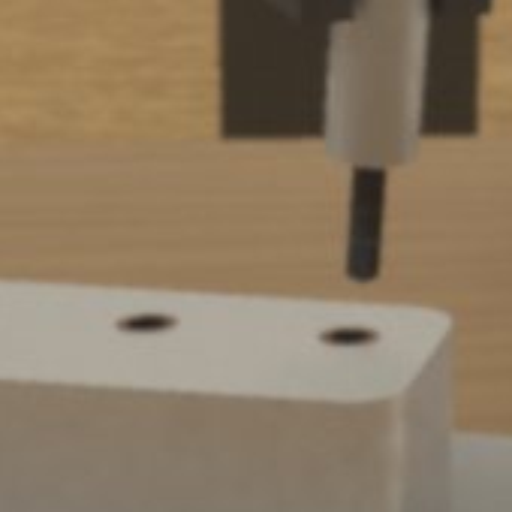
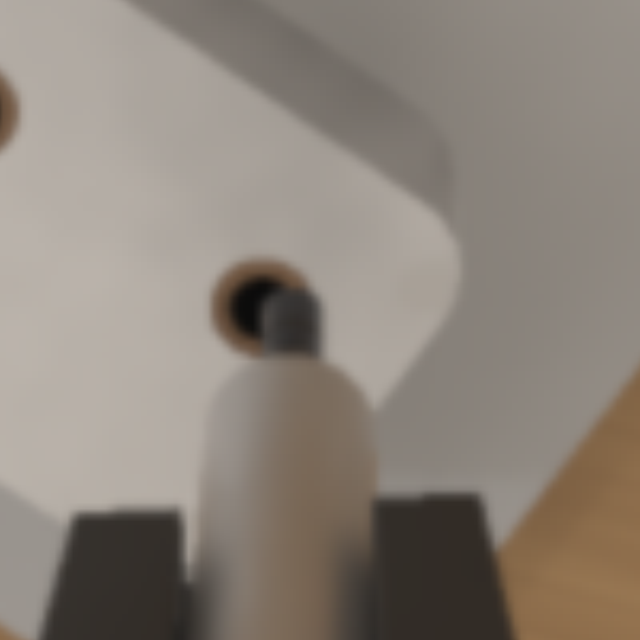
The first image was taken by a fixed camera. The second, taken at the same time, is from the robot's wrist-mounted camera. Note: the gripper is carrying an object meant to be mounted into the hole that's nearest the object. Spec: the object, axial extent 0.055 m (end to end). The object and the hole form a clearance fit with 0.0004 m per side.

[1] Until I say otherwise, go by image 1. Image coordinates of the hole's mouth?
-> [349, 336]
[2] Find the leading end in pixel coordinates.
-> [362, 277]
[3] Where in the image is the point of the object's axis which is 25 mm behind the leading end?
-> [378, 47]
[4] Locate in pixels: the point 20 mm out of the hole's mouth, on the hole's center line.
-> [349, 146]
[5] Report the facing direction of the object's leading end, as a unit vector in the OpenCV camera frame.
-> [-0.12, 0.94, 0.32]
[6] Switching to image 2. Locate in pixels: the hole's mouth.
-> [262, 308]
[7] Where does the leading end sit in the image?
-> [294, 309]
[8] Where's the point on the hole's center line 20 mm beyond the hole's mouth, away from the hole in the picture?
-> [248, 431]
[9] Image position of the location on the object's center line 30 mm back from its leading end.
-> [284, 593]
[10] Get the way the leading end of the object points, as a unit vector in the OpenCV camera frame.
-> [-0.03, -0.40, 0.92]
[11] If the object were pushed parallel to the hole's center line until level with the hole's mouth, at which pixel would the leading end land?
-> [296, 279]
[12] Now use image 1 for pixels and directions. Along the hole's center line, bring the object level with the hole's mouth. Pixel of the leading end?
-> [362, 328]
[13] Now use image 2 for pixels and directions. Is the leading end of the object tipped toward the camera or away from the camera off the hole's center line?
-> toward
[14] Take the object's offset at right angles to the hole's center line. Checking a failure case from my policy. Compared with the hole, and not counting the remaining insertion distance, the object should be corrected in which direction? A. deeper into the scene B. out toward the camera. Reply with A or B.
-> A
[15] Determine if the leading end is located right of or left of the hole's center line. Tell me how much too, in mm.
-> right, 2 mm
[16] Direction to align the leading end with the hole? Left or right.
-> left
